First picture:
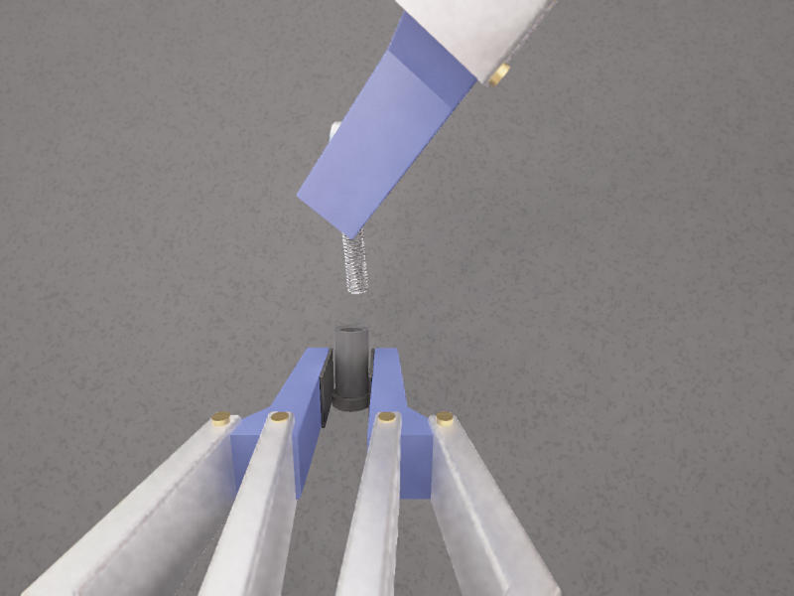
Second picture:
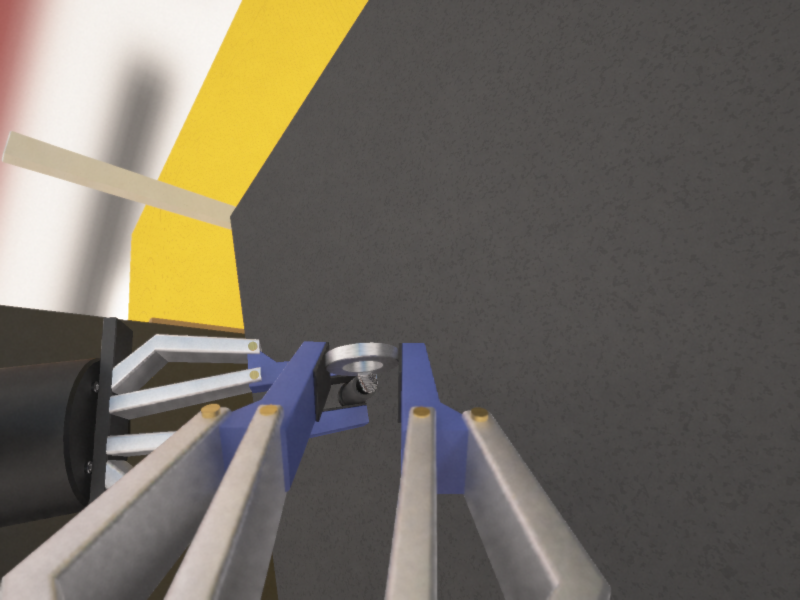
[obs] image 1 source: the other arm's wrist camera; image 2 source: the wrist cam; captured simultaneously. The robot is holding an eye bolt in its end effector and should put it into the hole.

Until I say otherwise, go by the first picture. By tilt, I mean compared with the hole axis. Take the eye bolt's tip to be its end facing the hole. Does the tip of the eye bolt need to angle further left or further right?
Further left
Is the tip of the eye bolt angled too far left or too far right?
Too far right
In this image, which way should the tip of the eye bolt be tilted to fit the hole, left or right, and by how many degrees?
Left, 5 degrees
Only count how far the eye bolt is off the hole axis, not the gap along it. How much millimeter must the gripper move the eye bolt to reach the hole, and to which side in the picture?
3 mm to the left
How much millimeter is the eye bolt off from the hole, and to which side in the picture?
3 mm to the right
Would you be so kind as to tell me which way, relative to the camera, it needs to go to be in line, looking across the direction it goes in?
Away from the camera
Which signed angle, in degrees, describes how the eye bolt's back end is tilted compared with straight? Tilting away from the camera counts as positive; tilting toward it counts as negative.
-19°
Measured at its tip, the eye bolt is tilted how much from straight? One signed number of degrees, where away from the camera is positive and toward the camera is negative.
+19°
